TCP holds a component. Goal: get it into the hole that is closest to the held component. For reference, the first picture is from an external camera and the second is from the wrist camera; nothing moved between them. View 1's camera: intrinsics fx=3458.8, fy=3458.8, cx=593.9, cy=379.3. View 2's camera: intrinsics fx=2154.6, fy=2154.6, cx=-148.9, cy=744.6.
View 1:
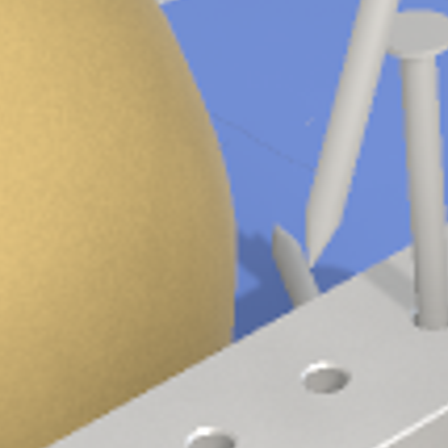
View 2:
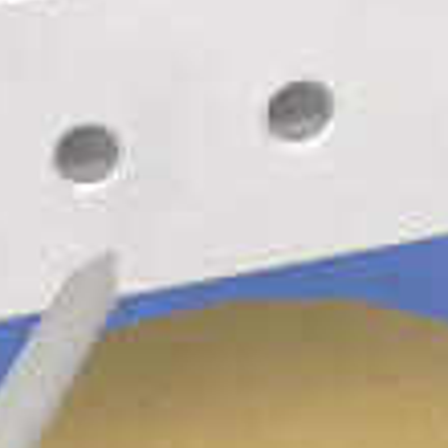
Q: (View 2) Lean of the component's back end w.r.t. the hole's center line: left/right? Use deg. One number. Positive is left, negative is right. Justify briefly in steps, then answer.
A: Leading end at (112, 254)
30 mm back along its center line: (8, 431)
If it were straight, that would be at (144, 441)
The difference has a component of 132.5 px left
At about 13.05 px/mm, that's 132.5 / 13.05 = 10.2 mm
Its back end leans asin(10.2 / 30) = 20° that way, so its leading end points right
=> 20
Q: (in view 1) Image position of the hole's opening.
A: (325, 377)
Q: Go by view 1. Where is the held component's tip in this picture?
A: (310, 265)
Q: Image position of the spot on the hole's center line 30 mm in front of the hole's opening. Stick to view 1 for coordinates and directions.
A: (308, 193)
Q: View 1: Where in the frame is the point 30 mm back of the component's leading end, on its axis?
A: (364, 59)
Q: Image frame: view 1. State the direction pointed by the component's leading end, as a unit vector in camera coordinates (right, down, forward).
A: [-0.27, 0.87, 0.42]
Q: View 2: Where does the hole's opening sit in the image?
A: (88, 158)
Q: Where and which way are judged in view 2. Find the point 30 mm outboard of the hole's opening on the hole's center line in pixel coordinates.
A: (114, 318)
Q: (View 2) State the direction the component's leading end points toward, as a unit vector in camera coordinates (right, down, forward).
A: [0.35, -0.62, 0.70]
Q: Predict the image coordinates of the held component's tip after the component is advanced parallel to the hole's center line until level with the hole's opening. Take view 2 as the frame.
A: (95, 158)
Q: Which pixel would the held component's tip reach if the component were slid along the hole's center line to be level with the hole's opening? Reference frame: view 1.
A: (320, 379)
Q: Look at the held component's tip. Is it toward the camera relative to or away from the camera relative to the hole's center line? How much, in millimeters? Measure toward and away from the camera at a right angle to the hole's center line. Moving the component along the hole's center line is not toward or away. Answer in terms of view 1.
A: toward, 0.3 mm
